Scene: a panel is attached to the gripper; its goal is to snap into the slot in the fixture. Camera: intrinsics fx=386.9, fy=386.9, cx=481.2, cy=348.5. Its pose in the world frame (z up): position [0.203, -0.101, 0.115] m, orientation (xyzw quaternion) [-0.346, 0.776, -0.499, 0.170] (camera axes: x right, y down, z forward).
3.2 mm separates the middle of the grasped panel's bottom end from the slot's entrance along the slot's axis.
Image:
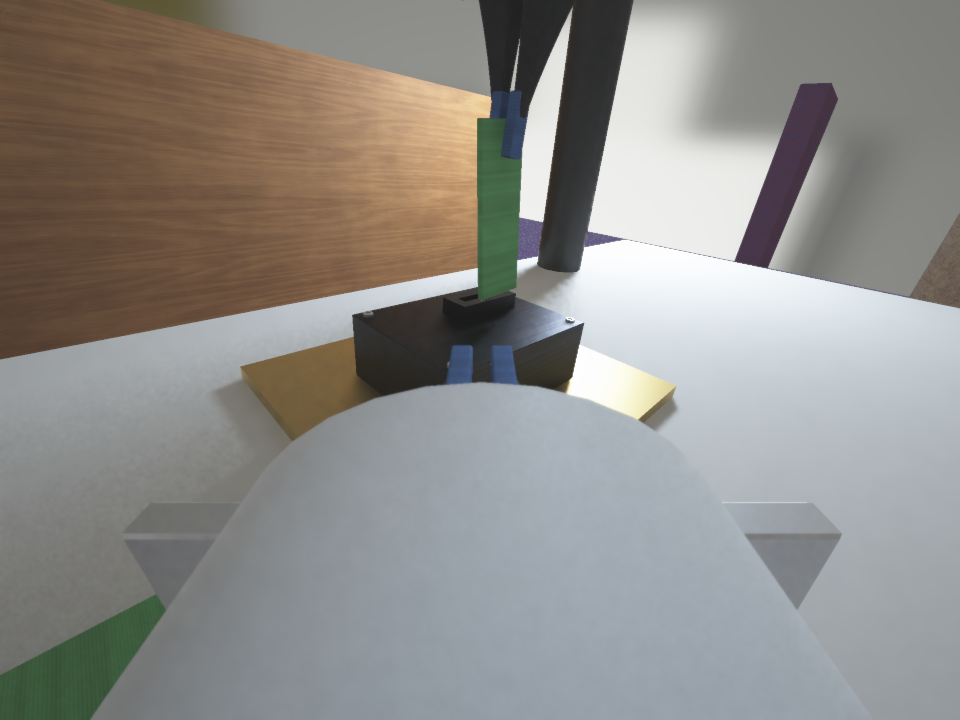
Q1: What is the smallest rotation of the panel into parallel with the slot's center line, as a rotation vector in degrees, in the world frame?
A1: [5, -1, 0]
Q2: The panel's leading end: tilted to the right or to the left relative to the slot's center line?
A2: Right
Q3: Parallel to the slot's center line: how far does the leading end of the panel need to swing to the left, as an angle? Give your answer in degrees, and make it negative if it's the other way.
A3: +5
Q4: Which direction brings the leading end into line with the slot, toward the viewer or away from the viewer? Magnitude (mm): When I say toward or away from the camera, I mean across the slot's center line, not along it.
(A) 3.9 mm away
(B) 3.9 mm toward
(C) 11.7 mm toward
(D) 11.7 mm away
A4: A
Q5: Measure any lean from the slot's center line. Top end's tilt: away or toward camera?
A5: toward
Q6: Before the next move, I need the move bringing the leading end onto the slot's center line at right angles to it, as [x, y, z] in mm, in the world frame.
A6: [8.9, 2.9, 0.0]
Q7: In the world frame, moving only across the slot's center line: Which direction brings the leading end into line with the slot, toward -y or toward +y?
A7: +y
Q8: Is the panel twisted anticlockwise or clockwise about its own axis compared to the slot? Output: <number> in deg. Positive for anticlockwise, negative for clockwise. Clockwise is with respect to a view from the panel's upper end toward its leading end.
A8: -1
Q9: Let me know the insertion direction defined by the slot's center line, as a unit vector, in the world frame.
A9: [0.00, 0.00, -1.00]
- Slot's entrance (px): (480, 295)
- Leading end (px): (497, 293)
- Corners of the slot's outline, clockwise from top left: (458, 298), (495, 289), (502, 292), (465, 301)
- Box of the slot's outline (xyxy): [458, 289, 502, 301]
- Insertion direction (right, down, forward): [-0.08, 0.89, 0.44]
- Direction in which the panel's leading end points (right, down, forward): [0.00, 0.87, 0.49]
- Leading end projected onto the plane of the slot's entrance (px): (497, 299)
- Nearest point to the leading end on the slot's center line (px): (481, 289)
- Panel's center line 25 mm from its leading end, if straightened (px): (502, 243)
